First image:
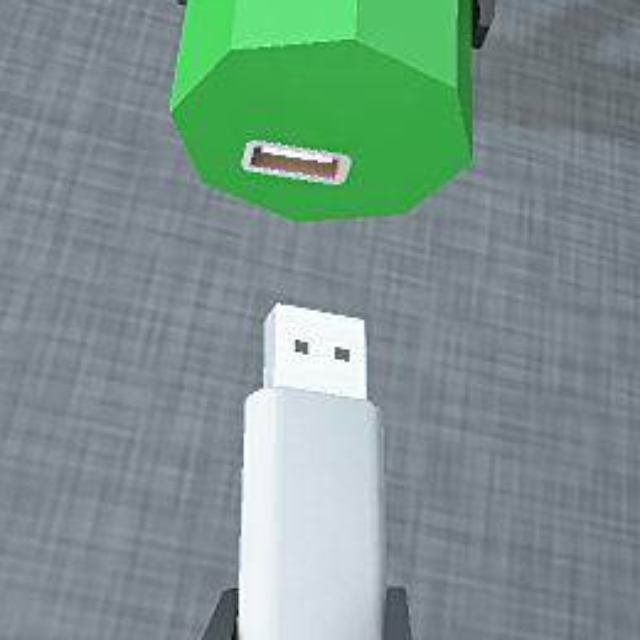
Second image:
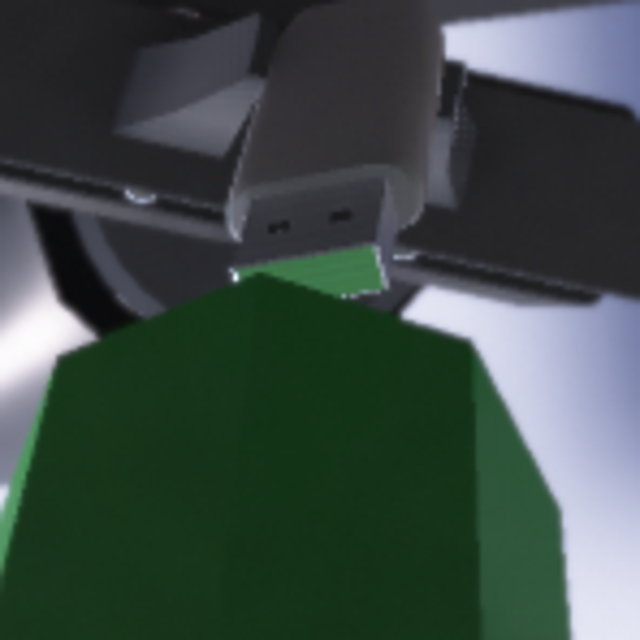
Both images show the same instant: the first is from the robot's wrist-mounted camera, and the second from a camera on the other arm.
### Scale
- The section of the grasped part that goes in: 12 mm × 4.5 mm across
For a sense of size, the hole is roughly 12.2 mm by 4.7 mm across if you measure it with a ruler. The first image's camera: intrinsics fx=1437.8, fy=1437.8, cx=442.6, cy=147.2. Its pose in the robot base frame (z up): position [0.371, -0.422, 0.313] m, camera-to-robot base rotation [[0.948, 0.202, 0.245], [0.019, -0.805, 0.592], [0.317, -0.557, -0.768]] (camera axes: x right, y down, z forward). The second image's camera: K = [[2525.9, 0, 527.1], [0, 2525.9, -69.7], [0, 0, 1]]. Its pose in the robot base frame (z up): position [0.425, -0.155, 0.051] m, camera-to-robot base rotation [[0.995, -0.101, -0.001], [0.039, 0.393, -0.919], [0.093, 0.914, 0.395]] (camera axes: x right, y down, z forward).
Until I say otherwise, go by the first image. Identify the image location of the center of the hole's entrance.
(296, 162)
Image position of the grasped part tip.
(315, 319)
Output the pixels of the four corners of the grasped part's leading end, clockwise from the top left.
(276, 302), (365, 319), (352, 335), (264, 319)
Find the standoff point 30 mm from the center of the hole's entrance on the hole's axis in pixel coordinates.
(278, 355)
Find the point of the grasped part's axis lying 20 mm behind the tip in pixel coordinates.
(314, 466)
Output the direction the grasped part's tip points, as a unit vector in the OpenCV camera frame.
[-0.05, -0.80, 0.60]
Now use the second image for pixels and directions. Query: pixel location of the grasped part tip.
(309, 279)
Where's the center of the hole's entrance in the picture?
(235, 447)
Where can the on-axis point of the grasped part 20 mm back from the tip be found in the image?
(333, 165)
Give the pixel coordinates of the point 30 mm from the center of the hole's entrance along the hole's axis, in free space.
(261, 243)
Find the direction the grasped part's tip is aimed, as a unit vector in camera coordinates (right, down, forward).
[-0.03, 0.37, -0.93]
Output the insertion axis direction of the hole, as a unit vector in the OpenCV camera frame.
[0.04, 0.37, -0.93]
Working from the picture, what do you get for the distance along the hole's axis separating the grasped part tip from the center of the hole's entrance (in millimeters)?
24.2 mm
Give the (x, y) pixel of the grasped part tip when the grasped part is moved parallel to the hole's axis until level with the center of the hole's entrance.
(294, 449)
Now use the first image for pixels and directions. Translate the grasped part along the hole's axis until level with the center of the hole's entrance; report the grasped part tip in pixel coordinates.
(326, 166)
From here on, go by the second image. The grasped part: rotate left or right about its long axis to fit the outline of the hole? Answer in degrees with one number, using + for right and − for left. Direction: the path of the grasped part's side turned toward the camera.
11
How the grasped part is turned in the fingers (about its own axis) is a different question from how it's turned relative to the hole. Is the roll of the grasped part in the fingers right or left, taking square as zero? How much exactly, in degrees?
left, 27°
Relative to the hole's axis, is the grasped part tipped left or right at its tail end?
right
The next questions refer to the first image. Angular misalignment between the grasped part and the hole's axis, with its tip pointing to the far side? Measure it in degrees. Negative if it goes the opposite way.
0
